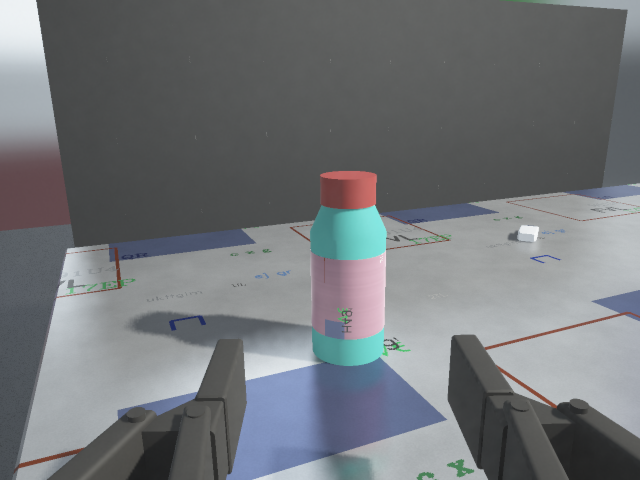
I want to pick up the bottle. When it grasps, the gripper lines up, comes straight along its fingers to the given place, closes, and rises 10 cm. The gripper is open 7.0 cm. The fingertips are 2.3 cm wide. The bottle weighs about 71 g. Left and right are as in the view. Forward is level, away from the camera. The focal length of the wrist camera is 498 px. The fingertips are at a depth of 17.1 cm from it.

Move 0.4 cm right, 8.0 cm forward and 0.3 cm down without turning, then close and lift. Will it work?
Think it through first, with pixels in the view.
Open fingertips: [276, 291] and [416, 289]
Their height above the table: 4.0 cm
Way in: clear.
The fingers overlap it by 0.3 cm from their tips.
They only catch its edge, so the first finger pushes it aside.
Answer: No

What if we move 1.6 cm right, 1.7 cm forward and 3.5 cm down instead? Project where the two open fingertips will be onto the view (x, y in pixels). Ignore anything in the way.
[297, 426] and [473, 423]

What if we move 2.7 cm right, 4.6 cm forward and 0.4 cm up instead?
[322, 306] and [485, 303]

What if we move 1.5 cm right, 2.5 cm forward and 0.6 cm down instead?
[292, 350] and [470, 347]

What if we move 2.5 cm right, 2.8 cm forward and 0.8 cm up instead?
[317, 316] and [495, 313]
